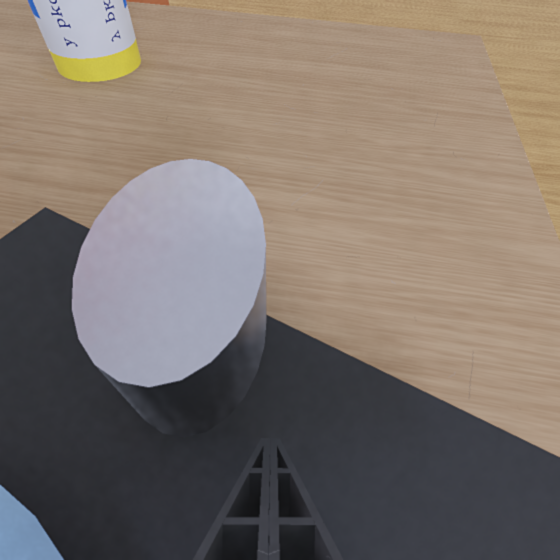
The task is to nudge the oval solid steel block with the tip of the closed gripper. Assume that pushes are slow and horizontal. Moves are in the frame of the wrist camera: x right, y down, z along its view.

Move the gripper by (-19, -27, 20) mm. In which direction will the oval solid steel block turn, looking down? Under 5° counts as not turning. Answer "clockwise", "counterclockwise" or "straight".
straight
